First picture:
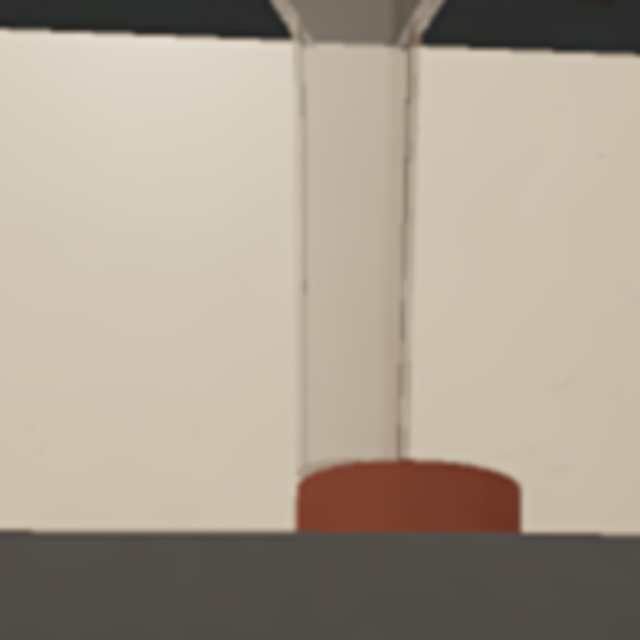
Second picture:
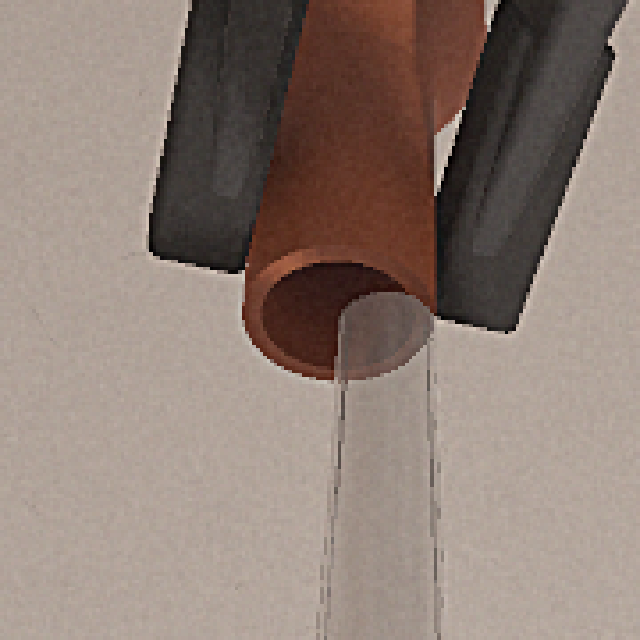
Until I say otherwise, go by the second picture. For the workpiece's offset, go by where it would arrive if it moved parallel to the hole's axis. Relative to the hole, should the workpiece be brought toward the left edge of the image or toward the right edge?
It should be brought toward the left edge.
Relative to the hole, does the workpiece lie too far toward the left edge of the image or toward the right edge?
It lies too far toward the right edge.
